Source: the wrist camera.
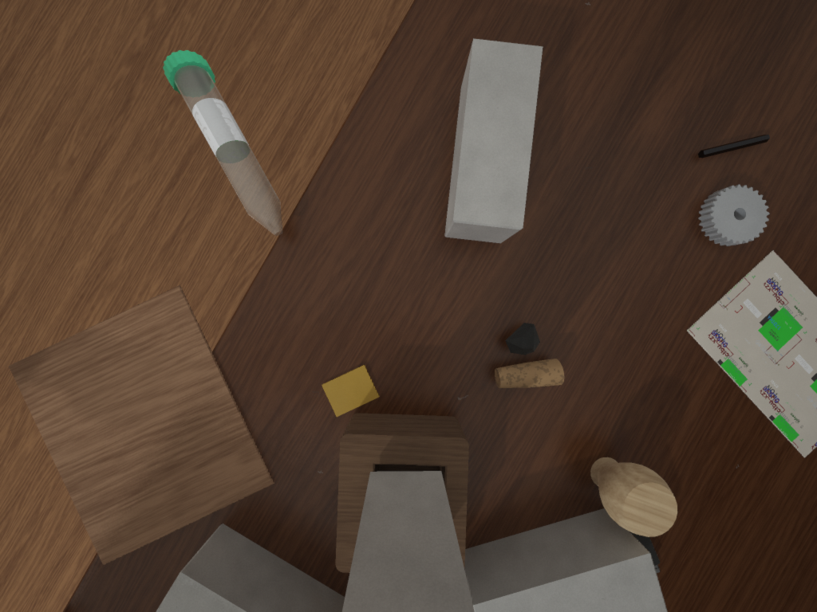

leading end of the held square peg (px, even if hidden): [405, 505]
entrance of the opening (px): [408, 501]
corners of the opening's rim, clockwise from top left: [374, 465], [445, 467], [442, 538], [372, 535]
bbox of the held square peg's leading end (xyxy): [372, 471, 439, 540]
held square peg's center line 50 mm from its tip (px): [406, 584]
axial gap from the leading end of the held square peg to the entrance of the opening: 4.2 mm
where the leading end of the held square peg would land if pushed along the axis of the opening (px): [405, 501]
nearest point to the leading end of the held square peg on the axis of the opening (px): [408, 506]

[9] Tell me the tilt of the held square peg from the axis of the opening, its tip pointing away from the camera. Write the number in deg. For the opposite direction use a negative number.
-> 0.4

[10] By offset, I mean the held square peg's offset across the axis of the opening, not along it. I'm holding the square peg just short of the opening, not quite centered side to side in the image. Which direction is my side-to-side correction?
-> Rightward.

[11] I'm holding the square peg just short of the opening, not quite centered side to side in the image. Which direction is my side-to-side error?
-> Leftward.

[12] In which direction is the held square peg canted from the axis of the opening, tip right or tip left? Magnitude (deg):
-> left, 0.7°
